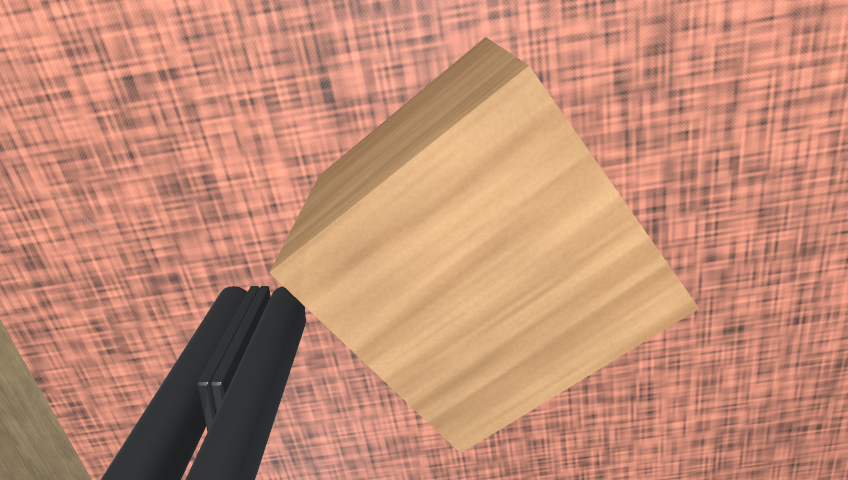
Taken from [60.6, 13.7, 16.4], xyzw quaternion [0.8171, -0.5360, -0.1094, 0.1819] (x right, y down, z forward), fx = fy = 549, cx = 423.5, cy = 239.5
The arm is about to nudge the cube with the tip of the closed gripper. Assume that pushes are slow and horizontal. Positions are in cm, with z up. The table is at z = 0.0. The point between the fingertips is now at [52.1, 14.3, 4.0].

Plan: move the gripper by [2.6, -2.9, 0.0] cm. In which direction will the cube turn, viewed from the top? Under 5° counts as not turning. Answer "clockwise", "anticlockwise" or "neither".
neither

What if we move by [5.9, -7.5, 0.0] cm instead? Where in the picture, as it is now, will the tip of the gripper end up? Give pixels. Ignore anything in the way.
[630, 222]

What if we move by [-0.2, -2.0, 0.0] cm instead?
[334, 341]

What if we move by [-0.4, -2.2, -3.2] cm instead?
[351, 290]

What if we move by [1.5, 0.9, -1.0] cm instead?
[255, 230]

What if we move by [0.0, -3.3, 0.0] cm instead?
[381, 350]

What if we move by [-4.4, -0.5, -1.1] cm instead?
[245, 407]

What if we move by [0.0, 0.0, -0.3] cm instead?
[266, 303]
